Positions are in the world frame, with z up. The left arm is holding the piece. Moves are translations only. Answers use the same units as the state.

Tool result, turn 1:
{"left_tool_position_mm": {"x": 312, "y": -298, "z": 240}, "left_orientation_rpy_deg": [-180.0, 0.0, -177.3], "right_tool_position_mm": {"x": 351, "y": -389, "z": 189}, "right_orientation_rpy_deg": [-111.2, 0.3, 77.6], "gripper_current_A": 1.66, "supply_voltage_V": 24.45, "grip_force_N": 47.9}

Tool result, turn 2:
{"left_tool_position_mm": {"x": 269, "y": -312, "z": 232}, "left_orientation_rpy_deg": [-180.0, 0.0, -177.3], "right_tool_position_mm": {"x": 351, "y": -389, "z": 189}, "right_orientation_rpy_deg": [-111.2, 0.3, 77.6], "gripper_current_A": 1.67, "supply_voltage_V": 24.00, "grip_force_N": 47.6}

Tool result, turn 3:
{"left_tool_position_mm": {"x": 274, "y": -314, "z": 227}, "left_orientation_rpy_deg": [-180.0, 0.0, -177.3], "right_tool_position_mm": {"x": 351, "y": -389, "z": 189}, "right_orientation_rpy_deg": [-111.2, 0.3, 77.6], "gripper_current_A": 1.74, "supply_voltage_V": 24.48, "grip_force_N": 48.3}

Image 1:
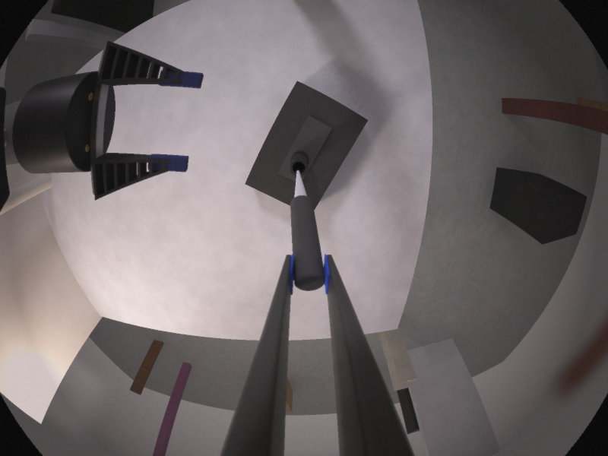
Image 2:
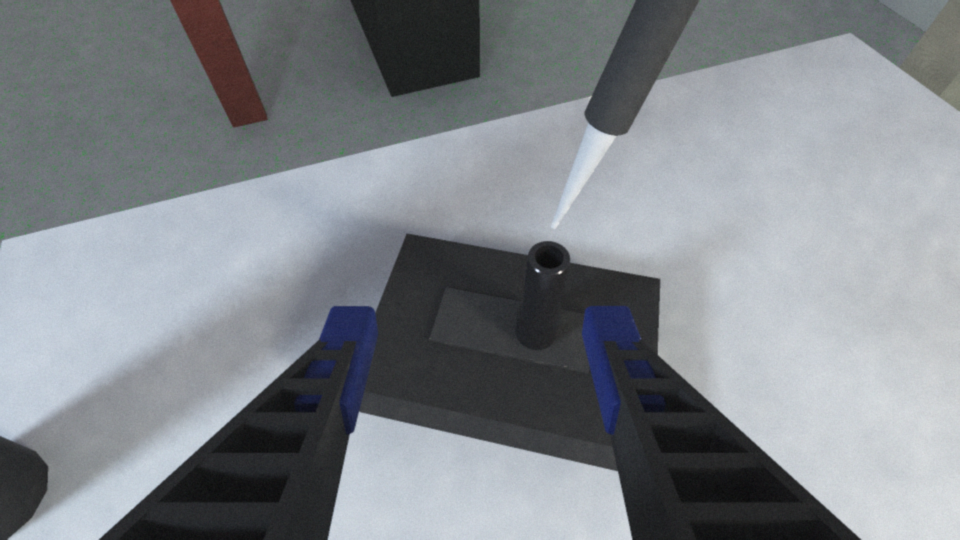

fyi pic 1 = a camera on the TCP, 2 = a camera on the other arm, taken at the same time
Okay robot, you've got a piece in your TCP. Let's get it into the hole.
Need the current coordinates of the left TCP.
{"x": 274, "y": -314, "z": 227}

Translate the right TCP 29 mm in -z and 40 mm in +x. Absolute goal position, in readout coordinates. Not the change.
{"x": 391, "y": -389, "z": 160}

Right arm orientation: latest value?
[-111.2, 0.3, 77.6]
